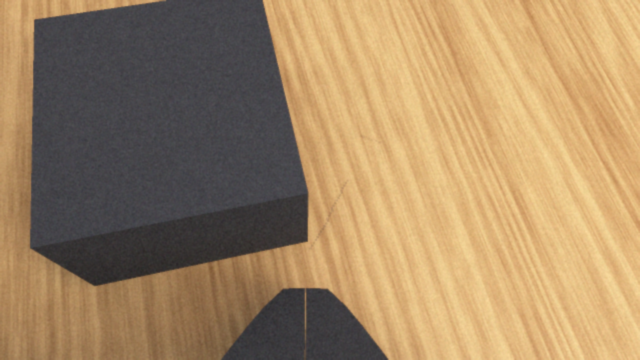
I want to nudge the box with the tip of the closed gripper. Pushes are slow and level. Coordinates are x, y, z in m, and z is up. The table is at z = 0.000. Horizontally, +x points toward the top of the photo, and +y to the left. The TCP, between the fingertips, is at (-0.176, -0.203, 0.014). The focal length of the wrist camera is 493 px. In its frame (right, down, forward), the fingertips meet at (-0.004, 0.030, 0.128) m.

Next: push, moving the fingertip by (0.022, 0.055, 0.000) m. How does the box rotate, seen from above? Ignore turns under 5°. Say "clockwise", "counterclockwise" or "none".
clockwise

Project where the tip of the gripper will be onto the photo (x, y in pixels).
(105, 213)
